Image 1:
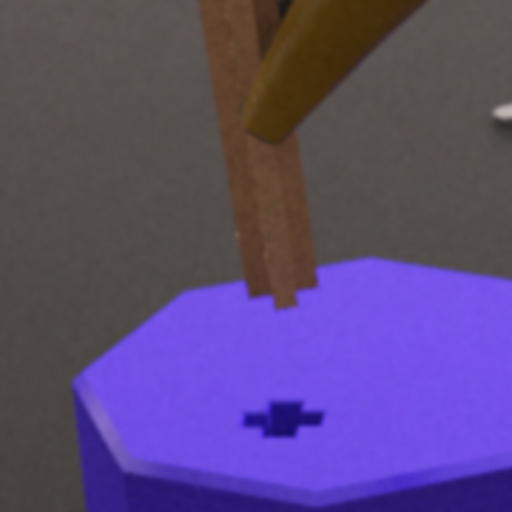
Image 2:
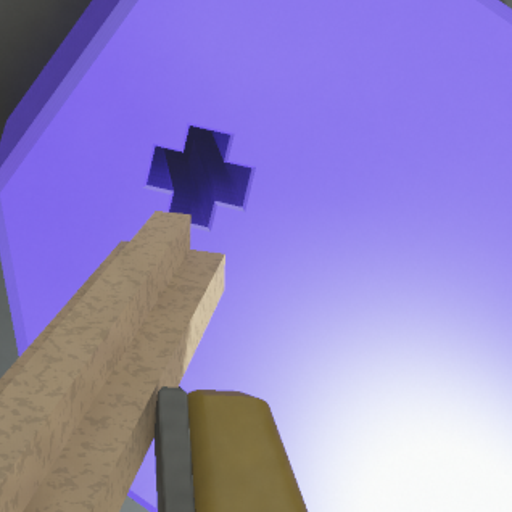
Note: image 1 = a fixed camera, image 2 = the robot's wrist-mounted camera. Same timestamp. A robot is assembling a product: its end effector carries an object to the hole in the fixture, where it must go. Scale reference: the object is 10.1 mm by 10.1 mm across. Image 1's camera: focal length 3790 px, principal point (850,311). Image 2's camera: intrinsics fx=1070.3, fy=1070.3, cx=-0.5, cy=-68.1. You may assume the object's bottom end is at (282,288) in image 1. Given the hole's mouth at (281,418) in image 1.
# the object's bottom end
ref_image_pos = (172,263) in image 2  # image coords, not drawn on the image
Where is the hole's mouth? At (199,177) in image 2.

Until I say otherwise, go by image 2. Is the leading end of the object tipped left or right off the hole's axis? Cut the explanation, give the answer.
Right
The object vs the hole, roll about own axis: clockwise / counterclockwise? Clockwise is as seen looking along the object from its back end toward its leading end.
Counterclockwise
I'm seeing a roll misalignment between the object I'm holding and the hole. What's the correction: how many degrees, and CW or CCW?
12° CW
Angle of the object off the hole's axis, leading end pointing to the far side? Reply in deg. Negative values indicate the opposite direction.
8
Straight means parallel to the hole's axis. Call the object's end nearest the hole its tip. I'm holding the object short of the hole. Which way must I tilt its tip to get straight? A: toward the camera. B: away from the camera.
A
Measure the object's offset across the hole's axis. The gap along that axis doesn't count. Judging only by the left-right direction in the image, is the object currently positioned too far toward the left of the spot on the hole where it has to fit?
Yes
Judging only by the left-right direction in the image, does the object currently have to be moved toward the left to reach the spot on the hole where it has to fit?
No
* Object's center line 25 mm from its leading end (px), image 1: (261,150)
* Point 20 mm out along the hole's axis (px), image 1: (271,293)
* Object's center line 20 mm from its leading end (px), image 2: (123,337)
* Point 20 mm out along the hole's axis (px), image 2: (219,240)
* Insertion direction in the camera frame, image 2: [0.08, -0.09, 0.99]
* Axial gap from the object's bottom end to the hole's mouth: 22.7 mm
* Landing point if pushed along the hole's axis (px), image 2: (158,187)
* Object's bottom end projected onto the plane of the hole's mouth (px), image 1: (294,432)
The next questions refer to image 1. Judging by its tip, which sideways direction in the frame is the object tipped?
Right
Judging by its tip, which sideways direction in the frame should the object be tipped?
Left
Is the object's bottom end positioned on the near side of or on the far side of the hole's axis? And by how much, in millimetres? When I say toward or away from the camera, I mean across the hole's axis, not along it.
4.6 mm to the near side
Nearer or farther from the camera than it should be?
nearer
